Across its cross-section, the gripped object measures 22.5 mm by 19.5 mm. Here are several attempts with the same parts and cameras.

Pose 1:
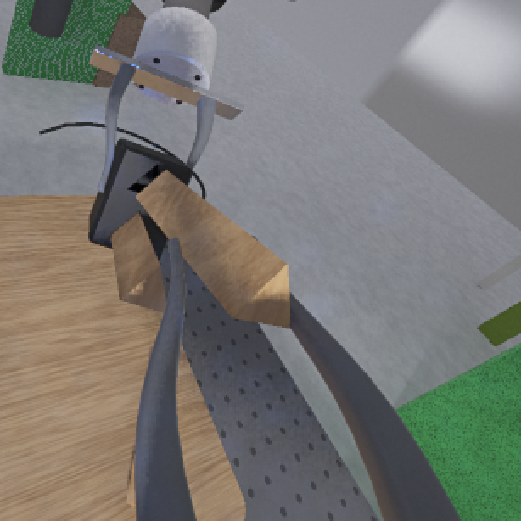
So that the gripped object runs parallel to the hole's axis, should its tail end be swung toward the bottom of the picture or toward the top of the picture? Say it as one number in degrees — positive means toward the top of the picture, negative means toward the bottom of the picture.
4
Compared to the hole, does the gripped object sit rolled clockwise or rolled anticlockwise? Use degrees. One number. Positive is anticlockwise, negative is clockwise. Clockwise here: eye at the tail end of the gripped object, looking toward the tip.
1
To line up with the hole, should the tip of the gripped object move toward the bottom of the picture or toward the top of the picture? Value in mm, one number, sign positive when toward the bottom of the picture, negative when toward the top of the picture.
2.3
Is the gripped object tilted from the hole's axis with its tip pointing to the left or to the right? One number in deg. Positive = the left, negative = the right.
9
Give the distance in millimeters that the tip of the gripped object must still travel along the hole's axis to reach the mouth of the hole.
Unclear from this far: about 15 to 40 mm. A closer look would help.

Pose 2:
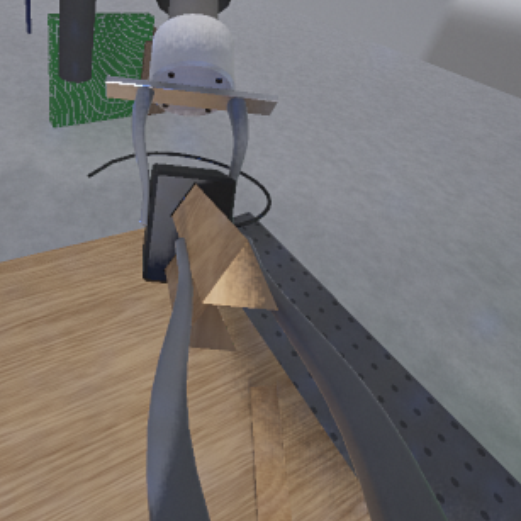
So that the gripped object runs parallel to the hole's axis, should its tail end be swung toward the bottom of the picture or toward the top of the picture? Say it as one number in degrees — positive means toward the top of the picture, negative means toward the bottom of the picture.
0
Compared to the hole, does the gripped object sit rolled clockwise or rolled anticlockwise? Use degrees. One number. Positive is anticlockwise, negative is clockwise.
0
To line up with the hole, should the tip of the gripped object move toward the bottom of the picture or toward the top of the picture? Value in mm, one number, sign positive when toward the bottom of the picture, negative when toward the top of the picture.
-0.1
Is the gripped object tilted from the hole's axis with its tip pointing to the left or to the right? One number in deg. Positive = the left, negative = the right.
0
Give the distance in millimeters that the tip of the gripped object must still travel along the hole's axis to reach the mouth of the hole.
Unclear when looking along the axis: about 0 to 15 mm. A side view would settle it.

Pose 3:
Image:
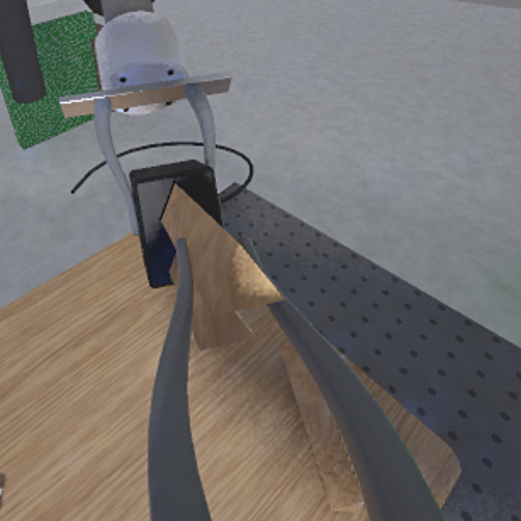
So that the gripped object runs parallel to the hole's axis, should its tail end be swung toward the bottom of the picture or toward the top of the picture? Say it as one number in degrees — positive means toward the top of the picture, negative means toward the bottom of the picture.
0
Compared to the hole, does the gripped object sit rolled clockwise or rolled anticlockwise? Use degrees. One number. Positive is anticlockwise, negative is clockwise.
0
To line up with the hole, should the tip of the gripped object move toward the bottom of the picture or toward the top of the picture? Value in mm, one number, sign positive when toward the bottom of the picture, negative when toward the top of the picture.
-0.3
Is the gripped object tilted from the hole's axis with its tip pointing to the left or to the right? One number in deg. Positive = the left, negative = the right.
0
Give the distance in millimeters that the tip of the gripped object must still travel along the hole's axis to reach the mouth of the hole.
Unclear from this far: about 0 to 16 mm. A closer look would help.

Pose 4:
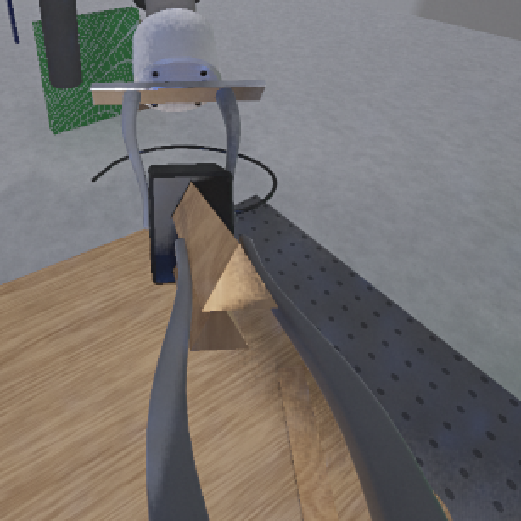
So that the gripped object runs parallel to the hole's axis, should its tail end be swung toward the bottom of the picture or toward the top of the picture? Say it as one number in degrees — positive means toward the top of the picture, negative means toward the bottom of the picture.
0
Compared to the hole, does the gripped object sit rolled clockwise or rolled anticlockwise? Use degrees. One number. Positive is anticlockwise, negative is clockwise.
0
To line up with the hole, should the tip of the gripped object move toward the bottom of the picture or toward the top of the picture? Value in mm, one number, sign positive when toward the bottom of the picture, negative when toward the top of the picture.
0.0
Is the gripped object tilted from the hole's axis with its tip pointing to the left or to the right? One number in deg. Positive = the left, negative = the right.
0
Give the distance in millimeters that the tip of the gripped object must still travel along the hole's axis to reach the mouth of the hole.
Unclear when looking along the axis: about 0 to 14 mm. A side view would settle it.

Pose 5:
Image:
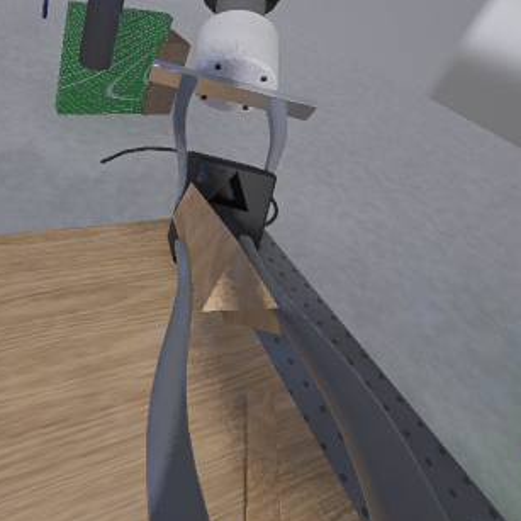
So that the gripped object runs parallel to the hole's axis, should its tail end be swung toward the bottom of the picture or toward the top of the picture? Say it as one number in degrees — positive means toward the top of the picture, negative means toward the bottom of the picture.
1
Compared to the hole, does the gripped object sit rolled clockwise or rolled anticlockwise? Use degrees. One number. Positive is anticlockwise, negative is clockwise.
16
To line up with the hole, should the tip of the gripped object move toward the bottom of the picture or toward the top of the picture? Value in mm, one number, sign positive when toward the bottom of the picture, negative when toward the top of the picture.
-4.7
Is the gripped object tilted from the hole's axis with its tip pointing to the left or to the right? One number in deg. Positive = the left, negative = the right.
0
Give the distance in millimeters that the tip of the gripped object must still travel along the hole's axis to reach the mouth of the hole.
Unclear from this far: about 0 to 17 mm. A closer look would help.

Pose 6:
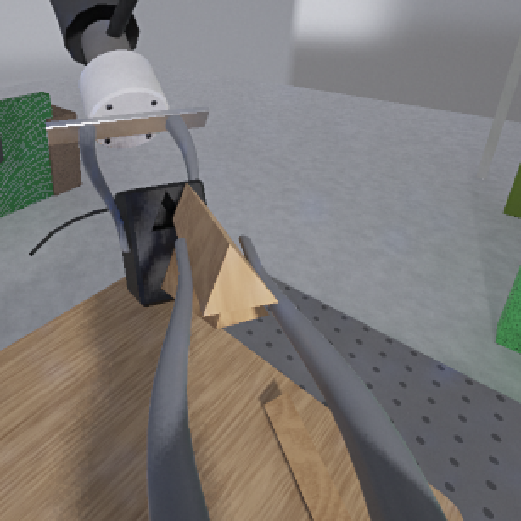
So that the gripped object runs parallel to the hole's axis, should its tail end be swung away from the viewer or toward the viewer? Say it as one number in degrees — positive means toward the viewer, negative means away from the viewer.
-12
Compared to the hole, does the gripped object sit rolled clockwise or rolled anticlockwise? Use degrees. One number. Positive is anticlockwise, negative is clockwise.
2
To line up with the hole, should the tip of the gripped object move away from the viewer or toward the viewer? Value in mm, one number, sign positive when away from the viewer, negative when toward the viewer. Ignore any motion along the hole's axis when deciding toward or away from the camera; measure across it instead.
-10.2
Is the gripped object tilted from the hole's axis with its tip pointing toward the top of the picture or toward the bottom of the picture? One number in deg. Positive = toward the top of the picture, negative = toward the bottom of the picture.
13
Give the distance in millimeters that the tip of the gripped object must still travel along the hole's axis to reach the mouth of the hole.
Unclear from this far: about 0 to 20 mm. A closer look would help.

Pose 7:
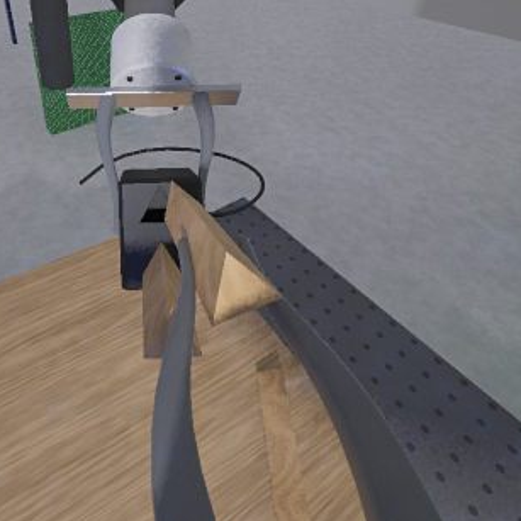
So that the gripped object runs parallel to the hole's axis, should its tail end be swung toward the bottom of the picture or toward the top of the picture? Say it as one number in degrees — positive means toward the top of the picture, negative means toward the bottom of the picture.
2
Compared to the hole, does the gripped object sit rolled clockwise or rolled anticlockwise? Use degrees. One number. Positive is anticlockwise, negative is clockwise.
19
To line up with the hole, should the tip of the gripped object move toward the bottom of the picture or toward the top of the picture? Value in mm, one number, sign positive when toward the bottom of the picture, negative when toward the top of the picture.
5.0
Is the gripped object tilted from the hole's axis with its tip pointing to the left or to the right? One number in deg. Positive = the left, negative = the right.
4
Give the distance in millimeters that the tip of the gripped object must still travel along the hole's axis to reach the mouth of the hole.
Unclear when looking along the axis: about 0 to 15 mm. A side view would settle it.

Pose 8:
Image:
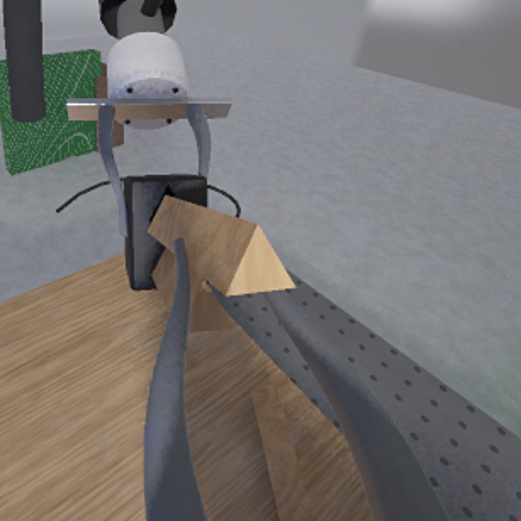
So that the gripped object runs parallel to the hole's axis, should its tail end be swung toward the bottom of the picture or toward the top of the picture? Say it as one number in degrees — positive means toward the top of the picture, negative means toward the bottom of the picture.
0
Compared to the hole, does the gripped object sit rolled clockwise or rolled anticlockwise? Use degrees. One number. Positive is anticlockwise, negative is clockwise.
0
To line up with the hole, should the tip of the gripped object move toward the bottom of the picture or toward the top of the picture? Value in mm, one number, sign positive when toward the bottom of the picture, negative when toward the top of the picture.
-4.6
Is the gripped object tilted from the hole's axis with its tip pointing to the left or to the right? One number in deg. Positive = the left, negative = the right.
5
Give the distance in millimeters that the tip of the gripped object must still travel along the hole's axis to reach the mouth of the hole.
Unclear when looking along the axis: about 0 to 23 mm. A side view would settle it.
